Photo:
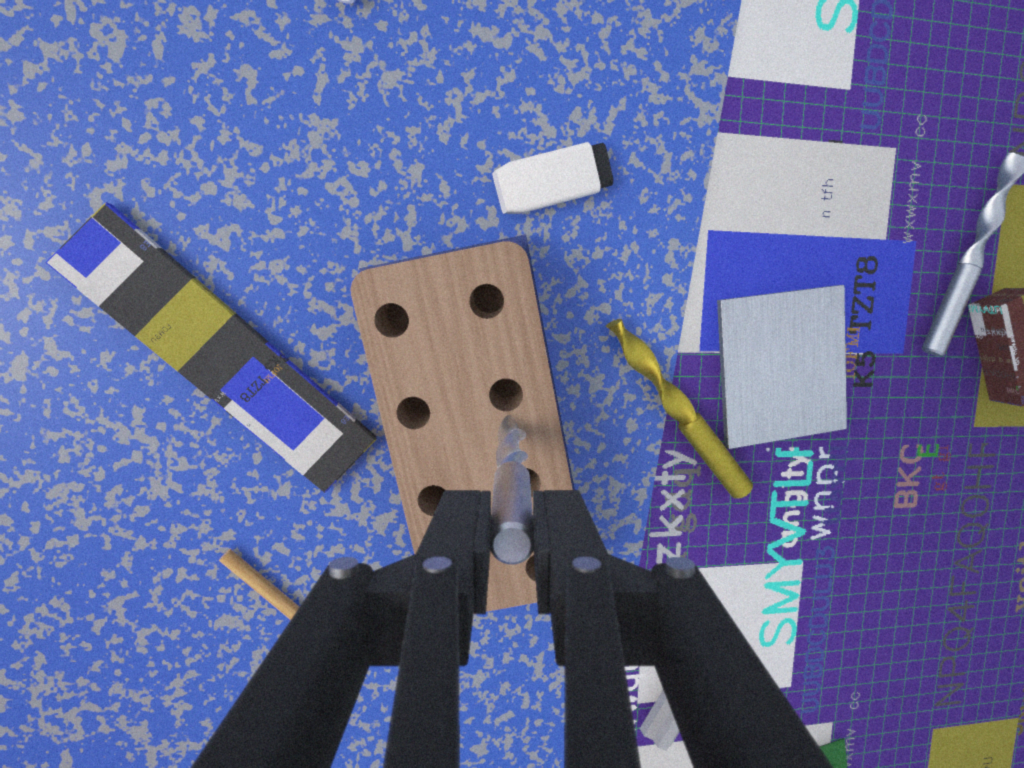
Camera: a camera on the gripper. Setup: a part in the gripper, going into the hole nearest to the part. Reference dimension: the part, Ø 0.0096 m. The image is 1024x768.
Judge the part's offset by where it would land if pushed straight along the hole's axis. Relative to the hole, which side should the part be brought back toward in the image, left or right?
Left

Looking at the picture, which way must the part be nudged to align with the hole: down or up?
Up

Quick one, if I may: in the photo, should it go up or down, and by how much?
Up, 11.4 mm

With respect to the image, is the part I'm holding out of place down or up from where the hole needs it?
down
